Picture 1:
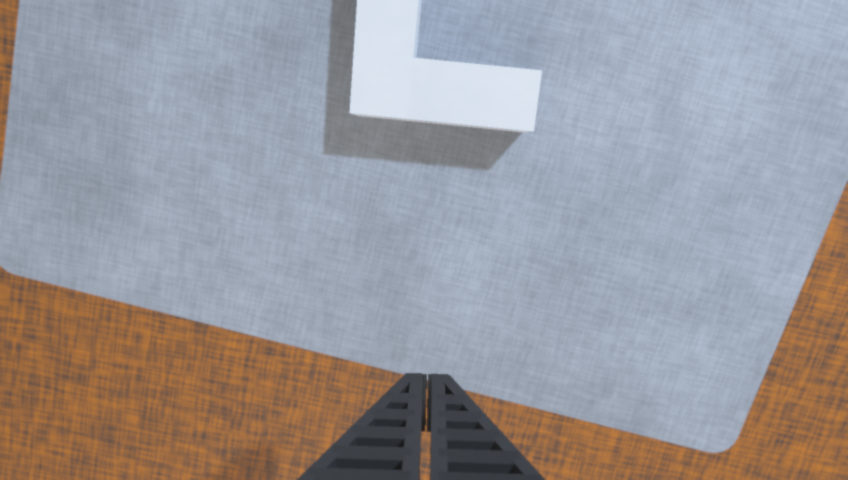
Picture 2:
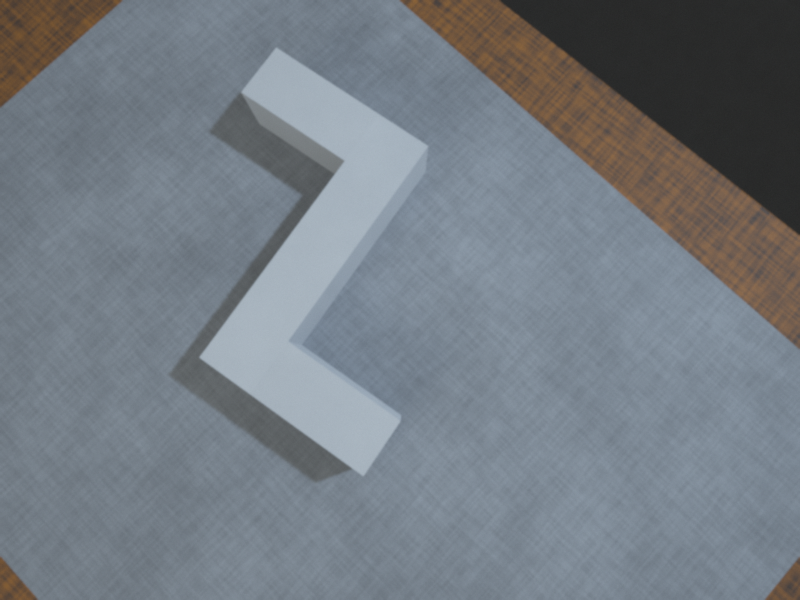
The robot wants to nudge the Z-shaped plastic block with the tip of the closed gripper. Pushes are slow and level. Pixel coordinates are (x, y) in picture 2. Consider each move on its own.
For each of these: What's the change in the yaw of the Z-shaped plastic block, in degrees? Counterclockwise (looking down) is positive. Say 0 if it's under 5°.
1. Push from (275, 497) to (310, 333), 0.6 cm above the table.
0
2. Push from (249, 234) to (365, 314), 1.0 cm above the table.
26
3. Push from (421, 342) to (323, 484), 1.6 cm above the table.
-19
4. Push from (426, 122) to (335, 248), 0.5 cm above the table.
0
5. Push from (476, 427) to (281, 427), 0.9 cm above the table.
-30
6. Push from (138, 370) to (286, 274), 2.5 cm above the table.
11
